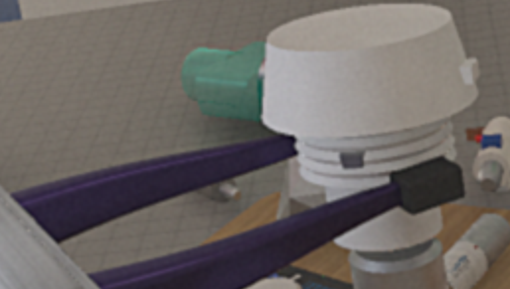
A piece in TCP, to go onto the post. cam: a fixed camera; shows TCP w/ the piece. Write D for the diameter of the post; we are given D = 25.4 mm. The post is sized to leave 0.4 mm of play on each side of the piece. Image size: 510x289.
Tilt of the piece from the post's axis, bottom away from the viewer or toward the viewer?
toward

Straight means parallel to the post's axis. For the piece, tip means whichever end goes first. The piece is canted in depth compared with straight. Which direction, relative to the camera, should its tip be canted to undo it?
Away from the camera

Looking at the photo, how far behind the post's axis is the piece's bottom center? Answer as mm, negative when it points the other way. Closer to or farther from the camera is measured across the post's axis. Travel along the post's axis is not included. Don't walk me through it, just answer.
+1.5
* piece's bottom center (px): (387, 231)
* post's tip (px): (394, 244)
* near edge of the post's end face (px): (397, 261)
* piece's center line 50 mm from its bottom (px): (362, 54)
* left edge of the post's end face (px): (355, 250)
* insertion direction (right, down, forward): [0.19, 0.95, 0.23]
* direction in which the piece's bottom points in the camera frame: [0.16, 0.97, 0.16]
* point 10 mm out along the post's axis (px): (388, 210)
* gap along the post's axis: 3.5 mm
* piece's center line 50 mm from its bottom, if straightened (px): (358, 58)
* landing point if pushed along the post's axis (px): (389, 243)
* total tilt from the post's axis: 4 deg
